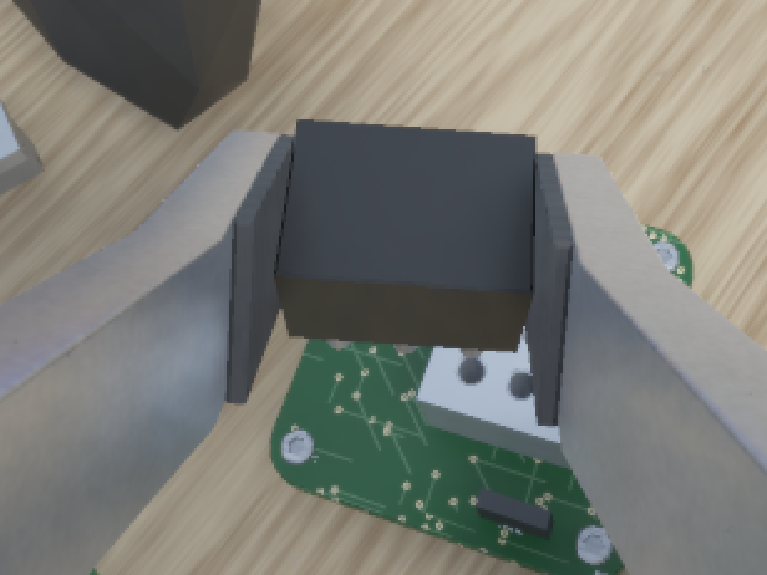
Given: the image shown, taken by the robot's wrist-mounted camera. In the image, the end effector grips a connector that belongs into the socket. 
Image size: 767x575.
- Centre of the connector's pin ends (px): [408, 308]
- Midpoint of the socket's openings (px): [528, 358]
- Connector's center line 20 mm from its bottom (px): [409, 247]
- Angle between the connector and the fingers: 43°
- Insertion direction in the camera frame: [0.13, 0.59, 0.80]
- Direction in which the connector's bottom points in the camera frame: [-0.03, 0.56, 0.83]
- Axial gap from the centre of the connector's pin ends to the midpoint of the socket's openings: 39.8 mm
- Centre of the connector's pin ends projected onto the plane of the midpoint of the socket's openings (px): [449, 406]
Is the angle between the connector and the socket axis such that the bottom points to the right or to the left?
Left
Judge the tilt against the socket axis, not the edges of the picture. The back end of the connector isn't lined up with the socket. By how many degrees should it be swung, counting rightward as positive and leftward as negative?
-8°
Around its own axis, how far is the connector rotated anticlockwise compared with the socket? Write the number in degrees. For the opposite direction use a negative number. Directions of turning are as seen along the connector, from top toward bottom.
15
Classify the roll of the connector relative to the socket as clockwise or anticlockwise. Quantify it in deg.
15° anticlockwise
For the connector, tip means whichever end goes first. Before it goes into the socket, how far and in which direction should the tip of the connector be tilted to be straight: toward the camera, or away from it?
5° toward the camera
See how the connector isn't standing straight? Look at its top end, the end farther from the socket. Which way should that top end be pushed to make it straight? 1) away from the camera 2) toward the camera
1
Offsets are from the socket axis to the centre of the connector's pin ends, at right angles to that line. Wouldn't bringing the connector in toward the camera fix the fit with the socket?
No
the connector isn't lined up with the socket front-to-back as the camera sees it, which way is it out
forward, toward the camera
